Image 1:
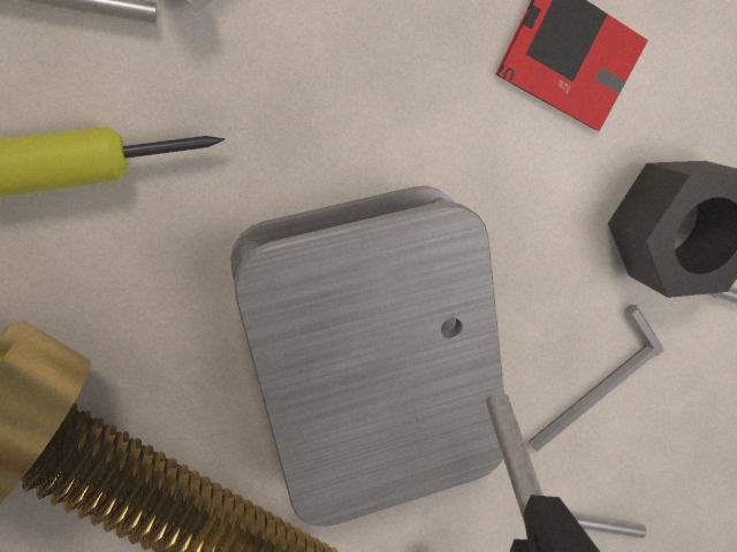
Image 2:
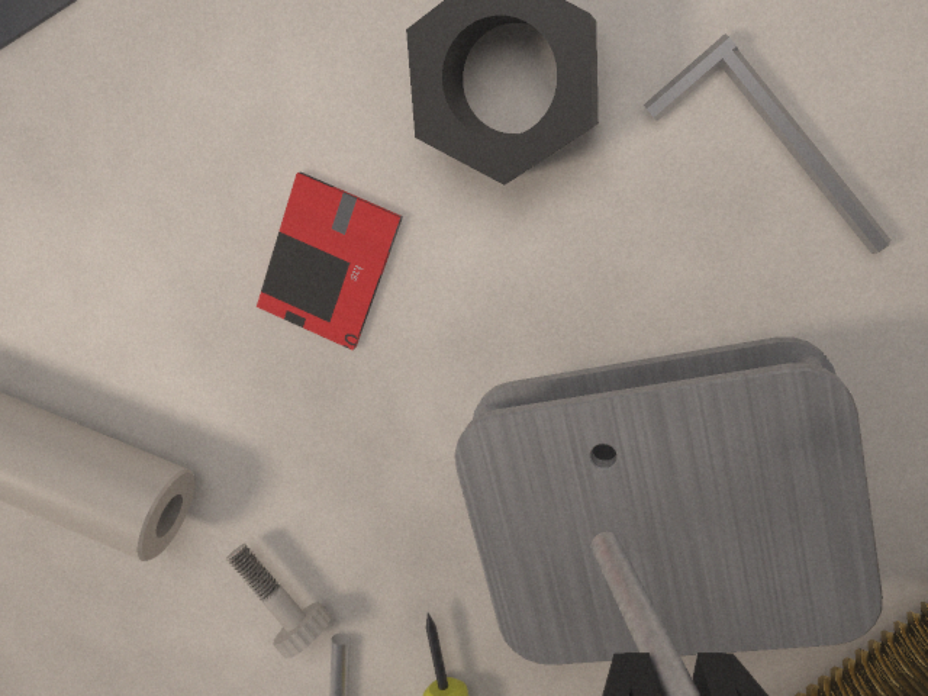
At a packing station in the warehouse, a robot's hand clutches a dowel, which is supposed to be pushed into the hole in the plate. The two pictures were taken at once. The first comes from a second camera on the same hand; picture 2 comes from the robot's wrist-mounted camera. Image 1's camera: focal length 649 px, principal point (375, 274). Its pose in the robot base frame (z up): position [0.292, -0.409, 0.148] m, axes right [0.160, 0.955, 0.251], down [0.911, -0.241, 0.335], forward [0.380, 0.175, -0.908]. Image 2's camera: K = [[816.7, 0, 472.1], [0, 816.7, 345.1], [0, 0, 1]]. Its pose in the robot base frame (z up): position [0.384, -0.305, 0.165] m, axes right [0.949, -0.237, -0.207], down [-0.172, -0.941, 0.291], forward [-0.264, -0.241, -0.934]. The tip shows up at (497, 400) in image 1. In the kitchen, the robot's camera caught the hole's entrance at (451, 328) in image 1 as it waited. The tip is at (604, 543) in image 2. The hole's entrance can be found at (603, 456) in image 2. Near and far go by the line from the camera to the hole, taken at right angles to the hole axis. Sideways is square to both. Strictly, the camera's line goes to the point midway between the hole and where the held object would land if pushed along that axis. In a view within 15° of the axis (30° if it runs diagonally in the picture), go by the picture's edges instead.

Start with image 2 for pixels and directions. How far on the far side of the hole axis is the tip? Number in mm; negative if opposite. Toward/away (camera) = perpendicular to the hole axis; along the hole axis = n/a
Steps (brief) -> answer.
Image 2: tip at (604, 543), hole at (603, 456)
Image 1: tip at (497, 400), hole at (451, 328)
Let g be the gap along the axis, d the offset away from image 2's camera, and s the offset to the right in image 2
s ≈ 2.0 mm
In image 2 it looks 13.5 mm out along the axis: 0.42 g + 0.91 d - 0.01 s = 13.5
In image 1 it looks 15.9 mm out along the axis: 0.54 g - 0.61 d + 0.58 s = 15.9
Solving: g = 29.0 mm, d = 1.5 mm
Answer: 1.5
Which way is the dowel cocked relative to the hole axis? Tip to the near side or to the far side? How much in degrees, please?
4° to the near side
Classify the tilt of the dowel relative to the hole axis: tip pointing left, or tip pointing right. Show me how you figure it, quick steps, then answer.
Tip at (604, 543)
30 mm back along its center line: (676, 688)
If it were straight, that would be at (591, 669)
The difference has a component of 88.6 px right
At about 8.34 px/mm, that's 88.6 / 8.34 = 10.6 mm
Its tail end leans asin(10.6 / 30) = 21° that way, so its tip points left
Answer: left
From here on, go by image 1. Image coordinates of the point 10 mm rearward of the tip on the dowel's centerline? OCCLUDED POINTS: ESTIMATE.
(511, 443)
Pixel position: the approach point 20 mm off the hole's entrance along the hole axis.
(486, 368)
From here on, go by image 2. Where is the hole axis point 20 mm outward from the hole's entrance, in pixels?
(597, 506)
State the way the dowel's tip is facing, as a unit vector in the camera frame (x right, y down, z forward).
[-0.15, -0.38, 0.91]
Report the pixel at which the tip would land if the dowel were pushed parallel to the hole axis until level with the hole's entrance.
(613, 464)
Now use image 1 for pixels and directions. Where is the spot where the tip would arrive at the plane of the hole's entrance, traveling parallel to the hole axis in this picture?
(444, 336)
